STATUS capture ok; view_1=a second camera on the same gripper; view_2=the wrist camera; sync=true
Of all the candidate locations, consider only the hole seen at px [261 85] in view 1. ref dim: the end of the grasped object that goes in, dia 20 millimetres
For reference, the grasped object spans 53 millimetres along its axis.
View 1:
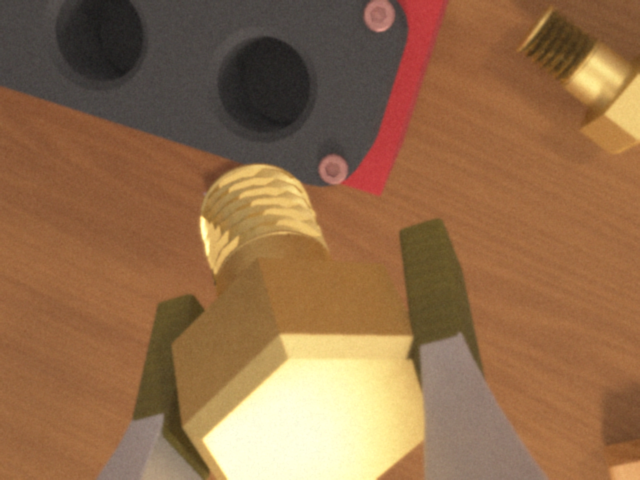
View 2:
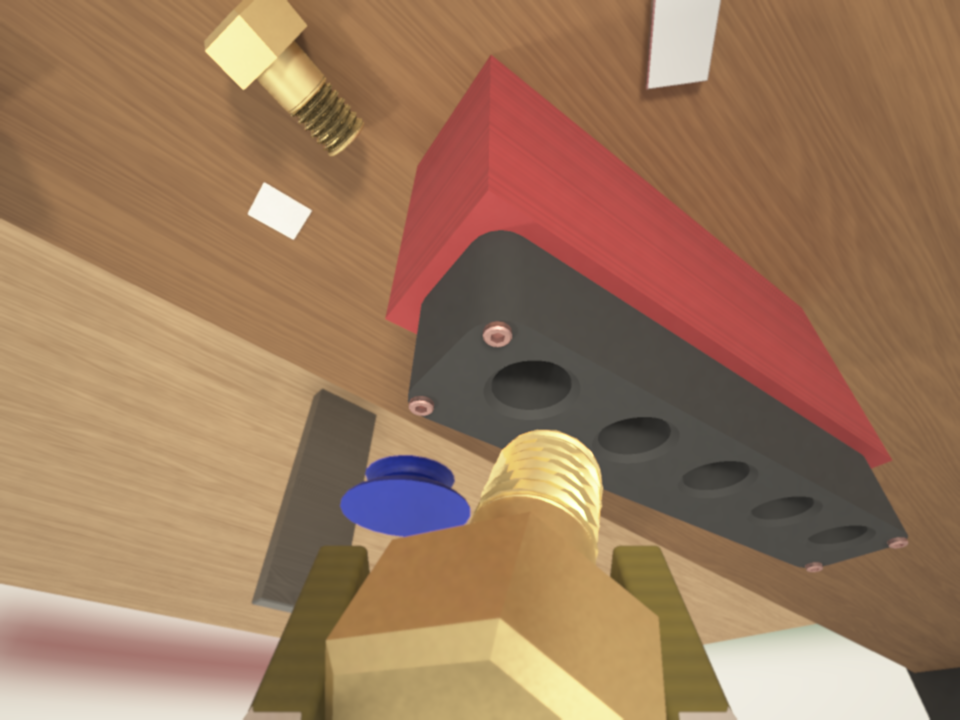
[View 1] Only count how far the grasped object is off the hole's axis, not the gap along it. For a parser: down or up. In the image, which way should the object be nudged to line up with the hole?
up

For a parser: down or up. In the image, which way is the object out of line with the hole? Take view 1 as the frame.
down

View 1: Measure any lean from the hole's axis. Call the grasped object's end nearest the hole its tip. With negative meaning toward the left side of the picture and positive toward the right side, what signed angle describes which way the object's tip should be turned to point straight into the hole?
+22.7°

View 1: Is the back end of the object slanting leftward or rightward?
It slants rightward.

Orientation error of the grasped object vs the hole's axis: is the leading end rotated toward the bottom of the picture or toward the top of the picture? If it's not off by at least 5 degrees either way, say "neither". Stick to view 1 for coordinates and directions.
up
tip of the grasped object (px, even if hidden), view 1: (253, 207)
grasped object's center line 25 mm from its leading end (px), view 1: (280, 296)
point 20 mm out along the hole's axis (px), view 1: (236, 92)
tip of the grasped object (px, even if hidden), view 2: (548, 475)
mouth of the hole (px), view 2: (531, 392)
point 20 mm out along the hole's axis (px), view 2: (535, 459)
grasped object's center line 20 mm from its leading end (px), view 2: (530, 546)
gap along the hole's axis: 35.3 mm
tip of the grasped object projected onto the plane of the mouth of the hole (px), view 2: (538, 338)
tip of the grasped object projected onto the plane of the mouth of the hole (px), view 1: (292, 172)

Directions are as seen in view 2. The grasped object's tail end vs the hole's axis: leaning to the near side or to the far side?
near side

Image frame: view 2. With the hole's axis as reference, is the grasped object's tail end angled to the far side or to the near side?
near side
